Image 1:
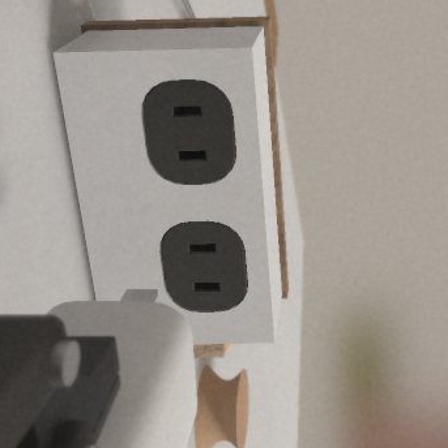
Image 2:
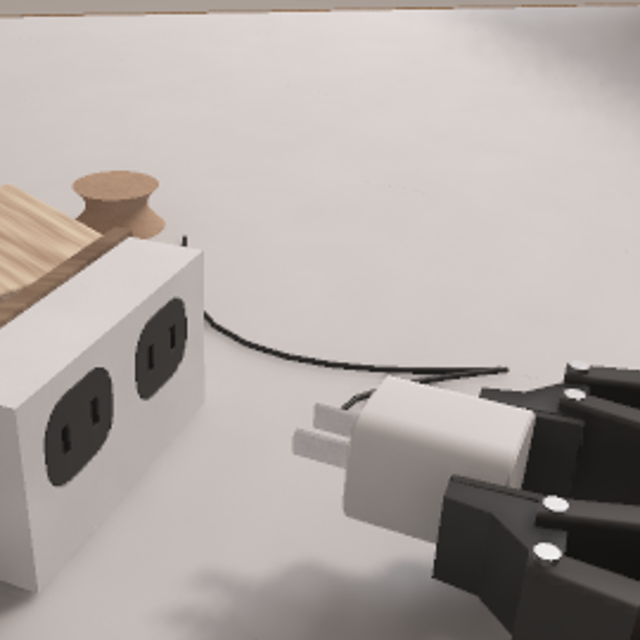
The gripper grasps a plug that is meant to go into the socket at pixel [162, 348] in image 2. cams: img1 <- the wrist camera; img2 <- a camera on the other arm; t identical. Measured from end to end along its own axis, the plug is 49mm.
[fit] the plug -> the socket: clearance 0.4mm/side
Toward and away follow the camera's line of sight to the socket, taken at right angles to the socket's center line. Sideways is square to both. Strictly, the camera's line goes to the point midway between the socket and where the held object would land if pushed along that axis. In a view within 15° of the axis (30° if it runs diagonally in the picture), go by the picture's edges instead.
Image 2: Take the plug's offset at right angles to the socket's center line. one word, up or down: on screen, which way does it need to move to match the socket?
up

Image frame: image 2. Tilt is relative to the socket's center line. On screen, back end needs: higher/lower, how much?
Higher, 2°

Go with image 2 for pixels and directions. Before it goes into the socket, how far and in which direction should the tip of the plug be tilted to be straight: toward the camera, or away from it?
2° toward the camera

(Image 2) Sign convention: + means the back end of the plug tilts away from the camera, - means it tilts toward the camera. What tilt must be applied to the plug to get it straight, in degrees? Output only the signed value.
+2

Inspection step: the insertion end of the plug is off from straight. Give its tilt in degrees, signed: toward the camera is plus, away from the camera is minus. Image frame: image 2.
-2°

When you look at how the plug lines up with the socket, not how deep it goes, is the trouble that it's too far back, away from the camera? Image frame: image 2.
No

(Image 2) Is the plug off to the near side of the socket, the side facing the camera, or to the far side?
near

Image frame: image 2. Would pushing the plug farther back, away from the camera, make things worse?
No
